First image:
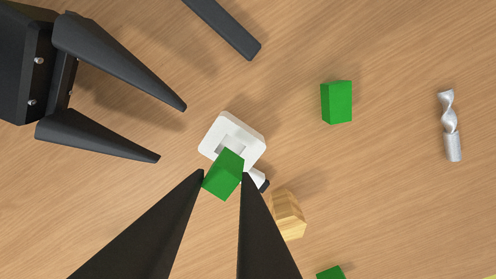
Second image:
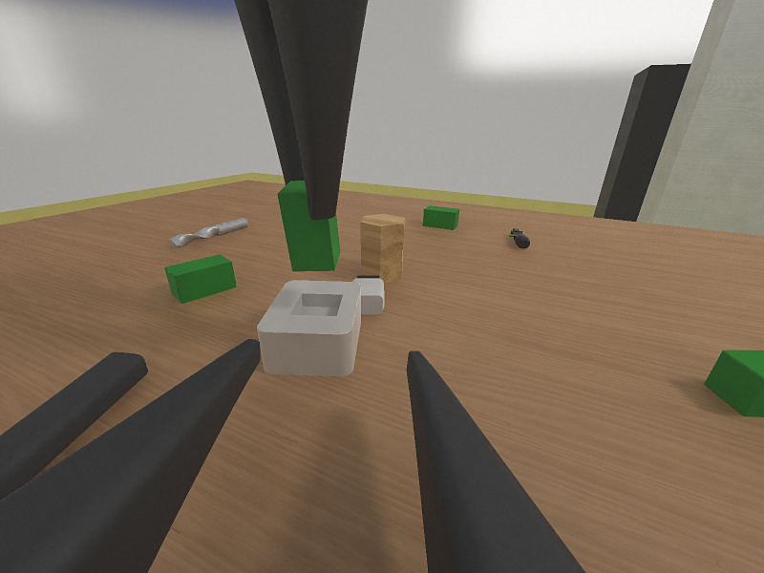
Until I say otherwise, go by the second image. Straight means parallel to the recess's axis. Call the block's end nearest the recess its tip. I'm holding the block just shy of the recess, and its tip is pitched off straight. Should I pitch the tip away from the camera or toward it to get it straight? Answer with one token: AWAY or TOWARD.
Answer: TOWARD
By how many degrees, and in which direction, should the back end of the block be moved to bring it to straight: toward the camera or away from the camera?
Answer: 4°, away from the camera
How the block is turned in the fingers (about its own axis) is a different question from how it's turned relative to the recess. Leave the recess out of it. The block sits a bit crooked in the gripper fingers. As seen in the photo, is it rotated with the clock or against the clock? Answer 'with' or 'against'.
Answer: with
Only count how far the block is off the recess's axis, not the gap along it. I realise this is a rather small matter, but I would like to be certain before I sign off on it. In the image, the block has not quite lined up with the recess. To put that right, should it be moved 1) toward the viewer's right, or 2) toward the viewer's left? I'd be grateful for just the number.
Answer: 2
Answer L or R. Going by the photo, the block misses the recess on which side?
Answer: R
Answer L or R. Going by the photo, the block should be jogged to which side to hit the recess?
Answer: L
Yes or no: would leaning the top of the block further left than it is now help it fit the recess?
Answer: no
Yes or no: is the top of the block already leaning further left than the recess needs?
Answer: yes
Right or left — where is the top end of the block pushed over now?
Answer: It is pushed over to the left.
